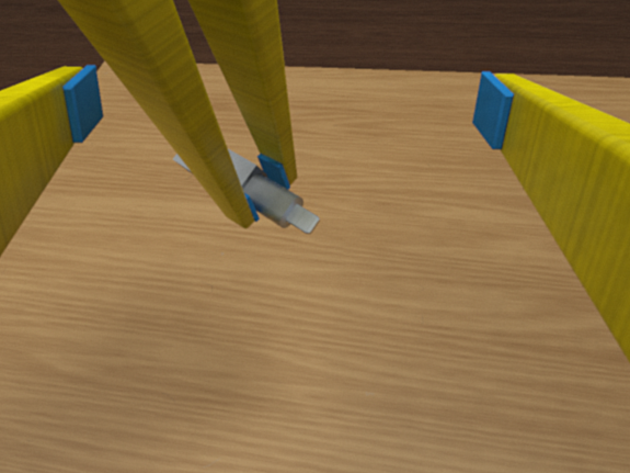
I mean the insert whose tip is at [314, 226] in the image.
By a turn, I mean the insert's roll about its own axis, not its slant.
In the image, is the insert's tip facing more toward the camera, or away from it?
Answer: Toward

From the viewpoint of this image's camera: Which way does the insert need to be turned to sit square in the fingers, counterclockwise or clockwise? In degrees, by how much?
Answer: Clockwise, 18 degrees
